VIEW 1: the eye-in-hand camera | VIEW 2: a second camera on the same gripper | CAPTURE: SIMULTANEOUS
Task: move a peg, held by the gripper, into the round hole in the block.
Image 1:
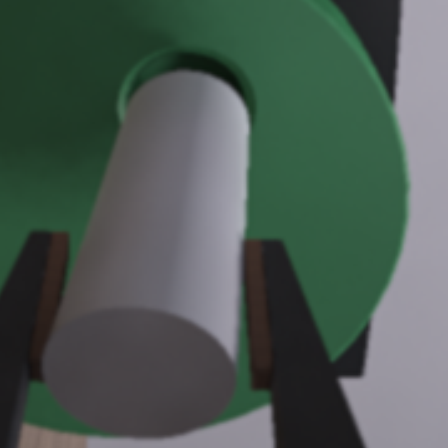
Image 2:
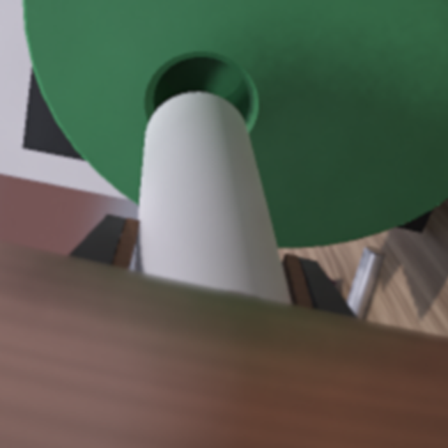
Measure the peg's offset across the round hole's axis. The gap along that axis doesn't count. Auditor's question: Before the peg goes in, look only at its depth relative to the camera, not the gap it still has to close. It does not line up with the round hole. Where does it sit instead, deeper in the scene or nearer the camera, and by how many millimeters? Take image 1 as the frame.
Nearer the camera, 1.9 mm
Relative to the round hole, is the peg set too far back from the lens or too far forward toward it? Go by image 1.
Too far forward toward the lens, 1.9 mm.
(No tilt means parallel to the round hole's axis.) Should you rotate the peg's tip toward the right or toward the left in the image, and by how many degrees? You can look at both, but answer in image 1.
Toward the left, 2.6°
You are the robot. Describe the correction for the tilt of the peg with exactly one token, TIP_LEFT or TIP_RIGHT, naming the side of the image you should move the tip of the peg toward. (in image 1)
TIP_LEFT
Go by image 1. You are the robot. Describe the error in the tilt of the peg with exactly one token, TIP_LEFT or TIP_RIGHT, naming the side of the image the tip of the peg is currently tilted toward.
TIP_RIGHT
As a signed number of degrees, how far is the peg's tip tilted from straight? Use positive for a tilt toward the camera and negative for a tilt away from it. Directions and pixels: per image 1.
+4.7°
